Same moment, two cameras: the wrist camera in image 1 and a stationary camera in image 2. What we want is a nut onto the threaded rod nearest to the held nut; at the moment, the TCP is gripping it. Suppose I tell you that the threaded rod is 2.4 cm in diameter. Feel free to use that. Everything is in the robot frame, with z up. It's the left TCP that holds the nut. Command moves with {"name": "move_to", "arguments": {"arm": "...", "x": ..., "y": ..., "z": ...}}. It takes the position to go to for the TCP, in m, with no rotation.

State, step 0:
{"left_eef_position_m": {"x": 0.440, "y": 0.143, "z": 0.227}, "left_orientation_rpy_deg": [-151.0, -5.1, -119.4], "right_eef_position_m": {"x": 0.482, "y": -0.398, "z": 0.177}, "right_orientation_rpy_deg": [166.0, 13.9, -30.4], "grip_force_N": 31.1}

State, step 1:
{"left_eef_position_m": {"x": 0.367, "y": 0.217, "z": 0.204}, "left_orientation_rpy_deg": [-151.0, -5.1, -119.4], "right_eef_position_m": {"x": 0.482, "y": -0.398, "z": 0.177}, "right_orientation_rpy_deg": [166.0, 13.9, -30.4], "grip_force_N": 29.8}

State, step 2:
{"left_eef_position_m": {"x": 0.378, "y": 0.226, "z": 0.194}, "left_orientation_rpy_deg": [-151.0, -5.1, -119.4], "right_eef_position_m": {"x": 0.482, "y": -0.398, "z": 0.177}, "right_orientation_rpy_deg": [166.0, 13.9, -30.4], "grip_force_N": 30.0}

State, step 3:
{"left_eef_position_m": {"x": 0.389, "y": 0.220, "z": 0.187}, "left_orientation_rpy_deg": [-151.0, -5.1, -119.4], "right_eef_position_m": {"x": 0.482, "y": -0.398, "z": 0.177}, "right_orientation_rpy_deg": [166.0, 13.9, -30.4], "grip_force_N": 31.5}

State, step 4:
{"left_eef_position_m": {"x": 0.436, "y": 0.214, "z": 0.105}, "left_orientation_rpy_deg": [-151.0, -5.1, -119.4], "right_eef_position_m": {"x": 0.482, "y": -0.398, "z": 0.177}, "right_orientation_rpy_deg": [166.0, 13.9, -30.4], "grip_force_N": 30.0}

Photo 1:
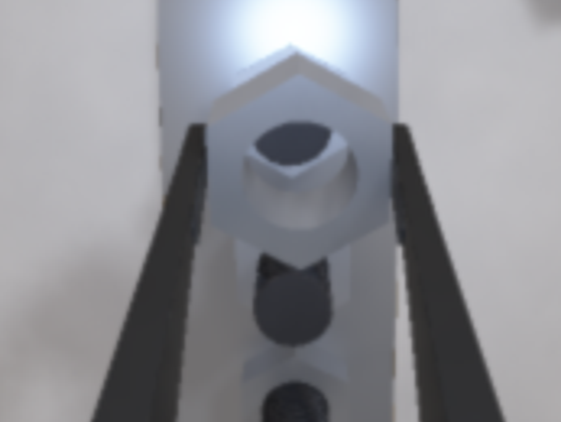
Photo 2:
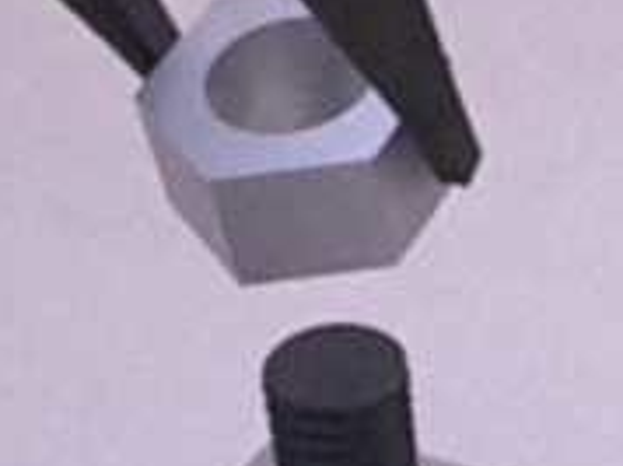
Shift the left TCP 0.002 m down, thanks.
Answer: {"name": "move_to", "arguments": {"arm": "left", "x": 0.436, "y": 0.214, "z": 0.103}}

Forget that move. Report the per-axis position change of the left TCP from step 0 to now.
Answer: {"x": -0.004, "y": 0.071, "z": -0.122}
